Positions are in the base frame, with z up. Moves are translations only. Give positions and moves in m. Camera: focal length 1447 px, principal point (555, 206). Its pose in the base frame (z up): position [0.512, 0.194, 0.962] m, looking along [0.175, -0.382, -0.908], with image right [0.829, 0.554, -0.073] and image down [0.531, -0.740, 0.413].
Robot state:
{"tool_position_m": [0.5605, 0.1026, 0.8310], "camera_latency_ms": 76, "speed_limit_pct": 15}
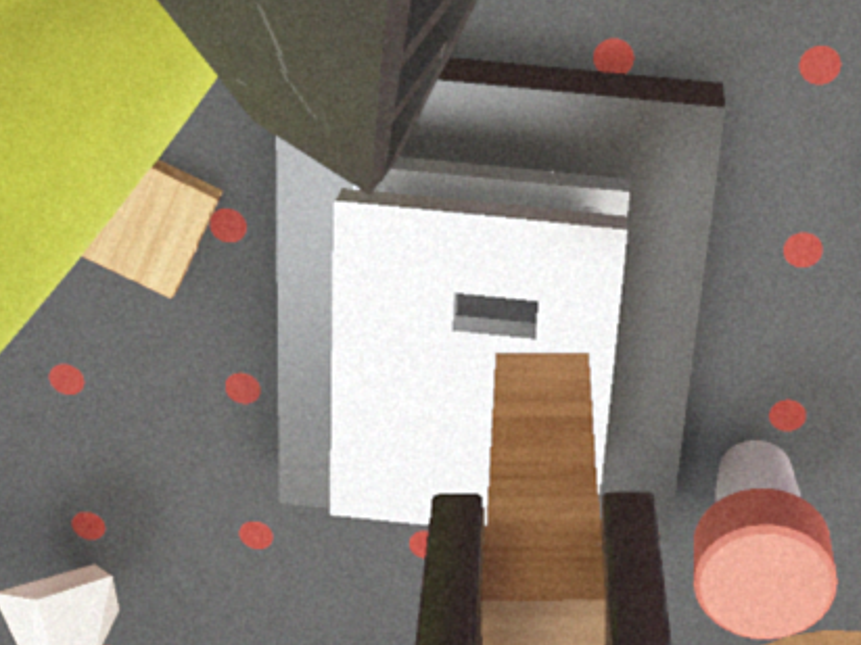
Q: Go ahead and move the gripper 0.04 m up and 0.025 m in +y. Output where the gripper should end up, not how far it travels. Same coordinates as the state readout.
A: [0.5605, 0.1276, 0.8710]

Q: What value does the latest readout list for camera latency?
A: 76 ms
